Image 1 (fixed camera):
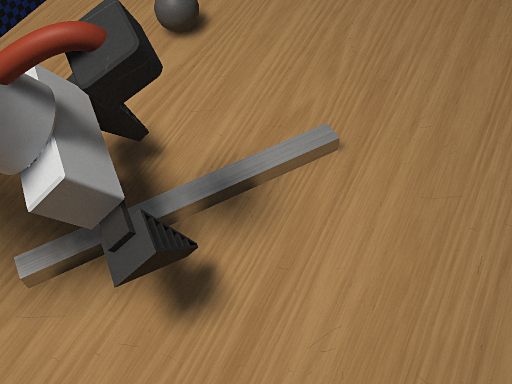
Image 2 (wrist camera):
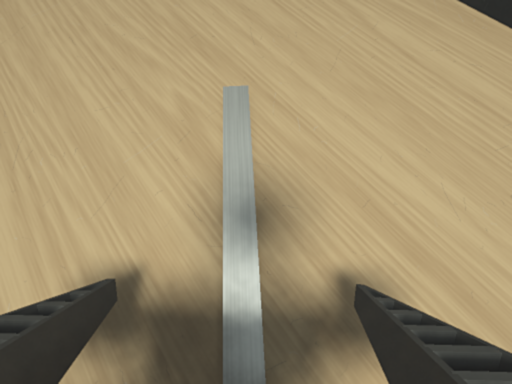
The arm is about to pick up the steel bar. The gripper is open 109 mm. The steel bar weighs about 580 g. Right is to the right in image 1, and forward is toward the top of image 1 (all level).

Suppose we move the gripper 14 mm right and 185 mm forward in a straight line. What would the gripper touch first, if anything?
The ball
